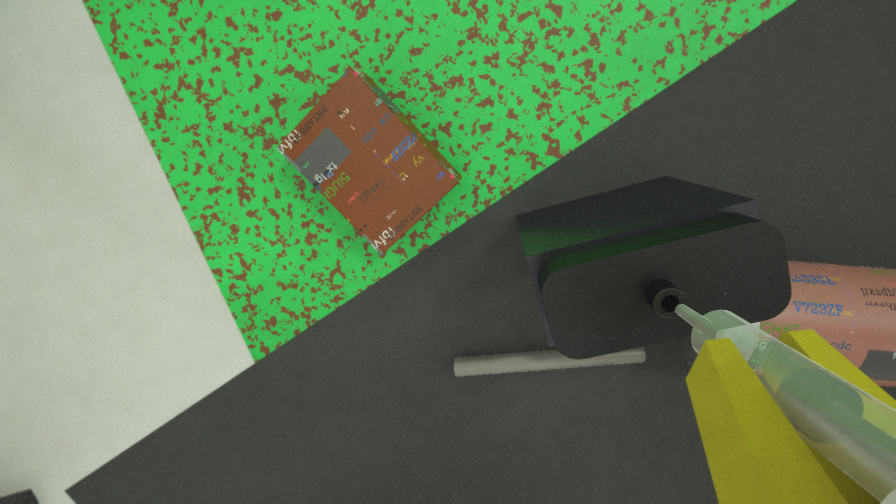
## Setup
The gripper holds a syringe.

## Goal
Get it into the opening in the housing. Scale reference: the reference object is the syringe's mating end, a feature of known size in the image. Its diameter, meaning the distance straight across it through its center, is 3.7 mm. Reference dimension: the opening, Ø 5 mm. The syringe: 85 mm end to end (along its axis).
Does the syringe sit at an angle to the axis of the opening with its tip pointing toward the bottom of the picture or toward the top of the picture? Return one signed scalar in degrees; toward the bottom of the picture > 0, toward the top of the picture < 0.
-1
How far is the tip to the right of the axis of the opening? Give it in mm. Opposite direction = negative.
-0.3
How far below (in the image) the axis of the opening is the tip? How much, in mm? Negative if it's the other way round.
-1.3
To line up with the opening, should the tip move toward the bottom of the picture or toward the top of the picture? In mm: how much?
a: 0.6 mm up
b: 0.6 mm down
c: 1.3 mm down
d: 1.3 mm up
c
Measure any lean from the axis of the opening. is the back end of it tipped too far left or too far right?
right
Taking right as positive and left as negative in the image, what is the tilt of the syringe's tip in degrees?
-9°
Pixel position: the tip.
(680, 309)
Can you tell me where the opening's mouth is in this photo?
(670, 303)
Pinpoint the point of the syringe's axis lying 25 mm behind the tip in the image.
(742, 352)
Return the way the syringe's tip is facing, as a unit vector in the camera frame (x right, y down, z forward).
[-0.06, -0.25, 0.97]
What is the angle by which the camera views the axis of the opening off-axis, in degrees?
27
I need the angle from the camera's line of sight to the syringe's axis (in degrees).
35
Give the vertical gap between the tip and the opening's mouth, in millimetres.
8.1
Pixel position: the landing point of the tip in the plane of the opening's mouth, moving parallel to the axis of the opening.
(669, 298)
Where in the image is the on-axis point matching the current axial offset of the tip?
(681, 314)
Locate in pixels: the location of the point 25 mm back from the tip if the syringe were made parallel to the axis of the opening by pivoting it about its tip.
(724, 351)
